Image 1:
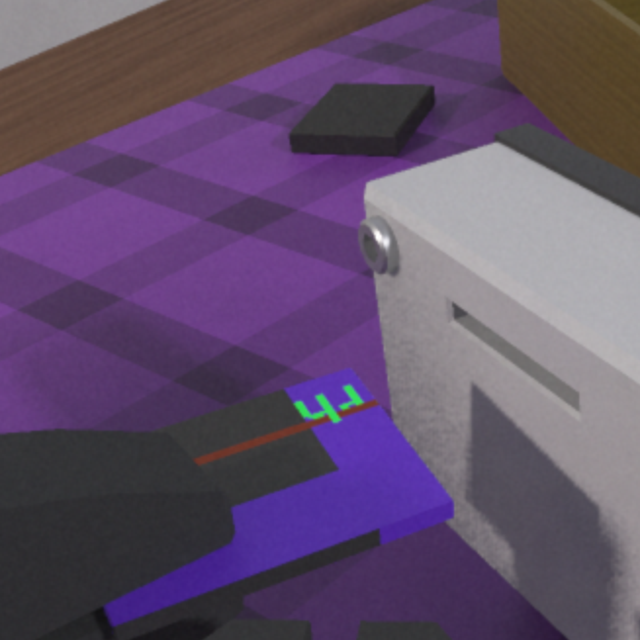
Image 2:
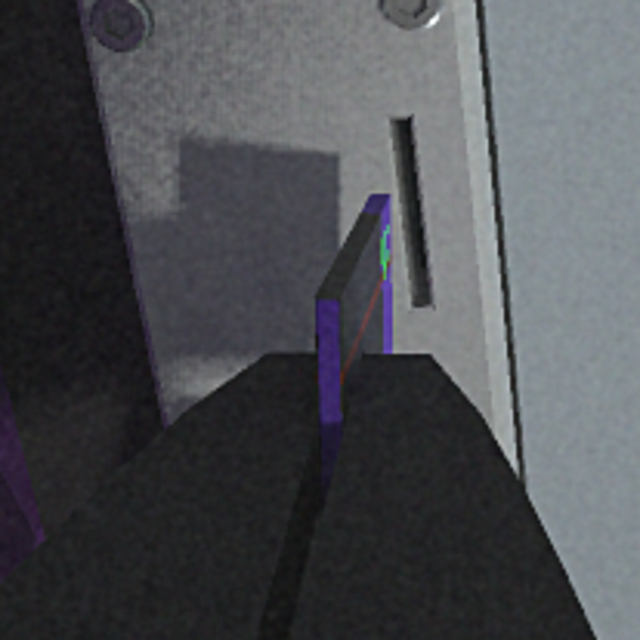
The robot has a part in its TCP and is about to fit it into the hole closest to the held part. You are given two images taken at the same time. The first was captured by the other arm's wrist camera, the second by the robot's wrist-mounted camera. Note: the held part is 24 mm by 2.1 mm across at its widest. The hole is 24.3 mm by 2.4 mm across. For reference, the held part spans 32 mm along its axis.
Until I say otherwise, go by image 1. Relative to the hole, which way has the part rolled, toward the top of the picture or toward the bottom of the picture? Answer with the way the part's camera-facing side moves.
Down
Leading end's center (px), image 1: (400, 437)

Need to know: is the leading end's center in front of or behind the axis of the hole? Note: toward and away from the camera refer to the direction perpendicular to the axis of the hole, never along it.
In front

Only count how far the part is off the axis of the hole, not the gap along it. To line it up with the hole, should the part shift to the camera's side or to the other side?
the other side

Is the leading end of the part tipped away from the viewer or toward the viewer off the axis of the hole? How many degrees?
Toward, 4°

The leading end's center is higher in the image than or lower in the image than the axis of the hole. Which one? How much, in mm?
Lower, 3.6 mm

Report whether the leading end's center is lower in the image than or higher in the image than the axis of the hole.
Lower
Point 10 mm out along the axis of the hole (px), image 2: (402, 249)
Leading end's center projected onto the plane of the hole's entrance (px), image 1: (528, 385)
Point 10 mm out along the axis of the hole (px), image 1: (427, 387)
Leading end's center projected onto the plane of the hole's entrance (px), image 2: (398, 245)
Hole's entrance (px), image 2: (410, 216)
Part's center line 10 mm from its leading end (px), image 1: (306, 470)
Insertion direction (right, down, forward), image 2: [0.02, -0.33, 0.94]
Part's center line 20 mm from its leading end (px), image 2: (353, 376)
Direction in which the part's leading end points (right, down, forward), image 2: [0.03, -0.25, 0.97]
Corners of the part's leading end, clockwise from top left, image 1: (351, 367), (454, 500), (455, 517), (353, 383)
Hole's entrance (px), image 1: (509, 355)
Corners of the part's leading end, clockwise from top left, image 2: (371, 193), (390, 193), (393, 402), (374, 402)
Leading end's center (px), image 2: (382, 300)

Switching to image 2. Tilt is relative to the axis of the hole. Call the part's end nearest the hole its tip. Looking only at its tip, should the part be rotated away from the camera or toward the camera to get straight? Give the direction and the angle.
Toward the camera, 5°

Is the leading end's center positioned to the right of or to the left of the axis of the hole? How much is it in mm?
Left, 0.6 mm
